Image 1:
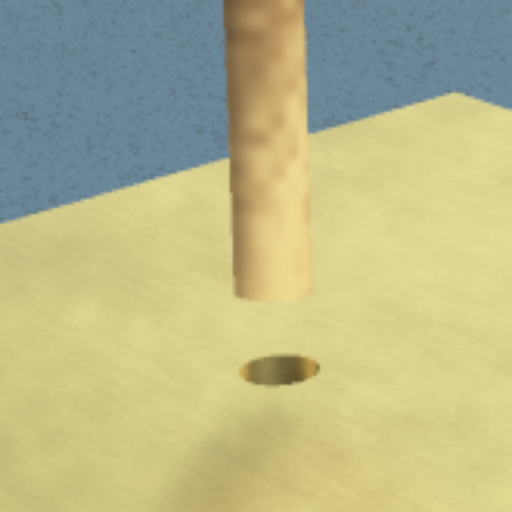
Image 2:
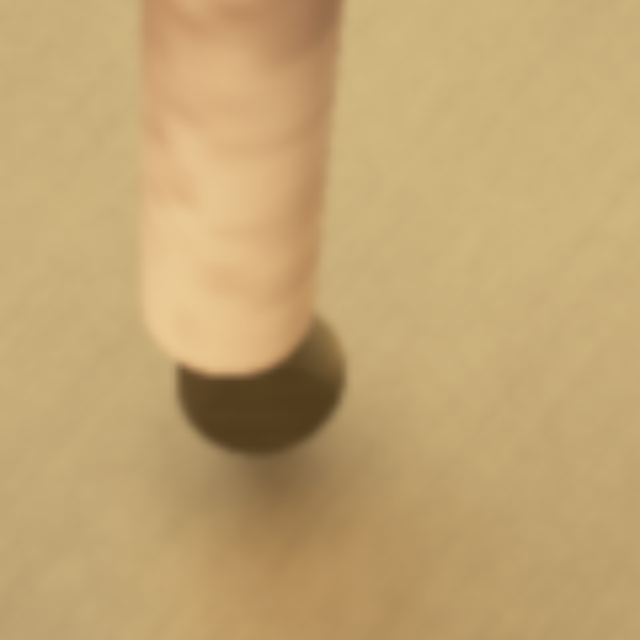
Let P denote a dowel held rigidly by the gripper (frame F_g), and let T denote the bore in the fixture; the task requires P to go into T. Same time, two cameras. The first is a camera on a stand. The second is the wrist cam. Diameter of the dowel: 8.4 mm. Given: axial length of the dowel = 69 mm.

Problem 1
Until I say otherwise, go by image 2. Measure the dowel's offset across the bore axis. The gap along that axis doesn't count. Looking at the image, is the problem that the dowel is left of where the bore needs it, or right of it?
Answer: It's left of it.
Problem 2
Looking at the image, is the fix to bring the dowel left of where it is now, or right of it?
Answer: The fix is to bring it right.
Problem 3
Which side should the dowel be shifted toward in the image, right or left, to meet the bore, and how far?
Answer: Right, 0.6 mm
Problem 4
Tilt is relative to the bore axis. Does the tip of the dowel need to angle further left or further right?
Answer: Further right
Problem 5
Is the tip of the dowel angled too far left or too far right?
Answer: Too far left
